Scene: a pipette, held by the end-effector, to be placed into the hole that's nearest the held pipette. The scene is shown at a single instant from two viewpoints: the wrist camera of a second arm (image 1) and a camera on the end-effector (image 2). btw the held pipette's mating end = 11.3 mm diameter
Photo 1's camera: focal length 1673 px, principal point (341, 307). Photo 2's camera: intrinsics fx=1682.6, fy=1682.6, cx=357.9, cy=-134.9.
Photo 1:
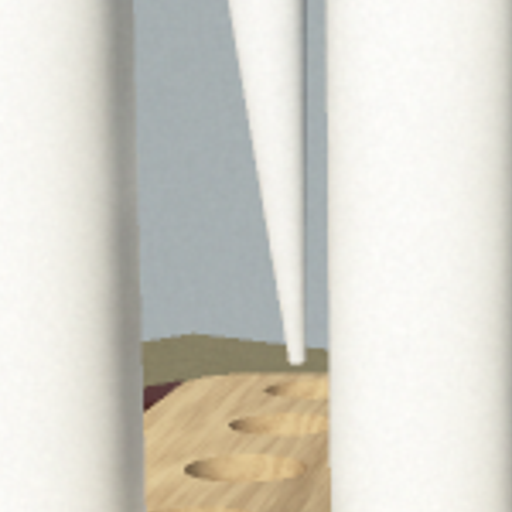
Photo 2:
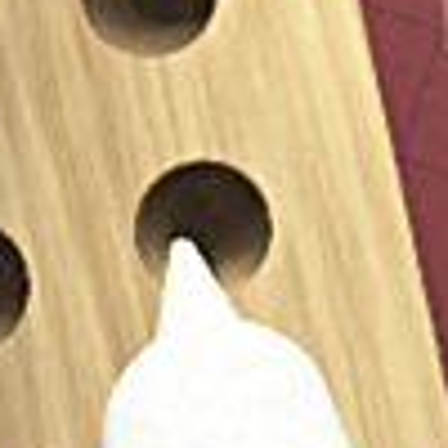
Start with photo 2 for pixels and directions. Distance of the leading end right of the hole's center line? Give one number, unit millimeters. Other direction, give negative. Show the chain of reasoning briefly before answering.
Leading end at (182, 251), hole at (203, 229)
Gap along the axis ≈ 8.6 mm
Pushed straight in, it lands at (185, 235)
Its miss has a component of 17.7 px left
Scale that way ≈ 9.19 px/mm
Offset = 17.7 / 9.19 = 1.9 mm
So: -1.9
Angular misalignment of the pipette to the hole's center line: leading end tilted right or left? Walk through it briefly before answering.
Leading end at (182, 251)
50 mm back along its center line: (215, 417)
If it were straight, that would be at (150, 386)
The difference has a component of 64.7 px right
At about 13.46 px/mm, that's 64.7 / 13.46 = 4.8 mm
Its tail end leans asin(4.8 / 50) = 6° that way, so its leading end points left
So: Left
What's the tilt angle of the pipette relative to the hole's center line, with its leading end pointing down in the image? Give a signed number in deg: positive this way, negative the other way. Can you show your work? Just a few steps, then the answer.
Leading end at (182, 251)
50 mm back along its center line: (215, 417)
If it were straight, that would be at (150, 386)
The difference has a component of 33.2 px down in the image
At about 13.51 px/mm, that's 33.2 / 13.51 = 2.5 mm
Its tail end leans asin(2.5 / 50) = 3° that way, so its leading end points up in the image
So: -3
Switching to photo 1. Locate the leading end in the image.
(297, 362)
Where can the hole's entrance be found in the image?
(283, 424)
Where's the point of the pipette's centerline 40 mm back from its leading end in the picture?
(273, 70)
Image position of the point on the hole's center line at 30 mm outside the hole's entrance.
(280, 206)
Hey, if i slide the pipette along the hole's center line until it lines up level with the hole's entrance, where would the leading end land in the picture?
(298, 424)
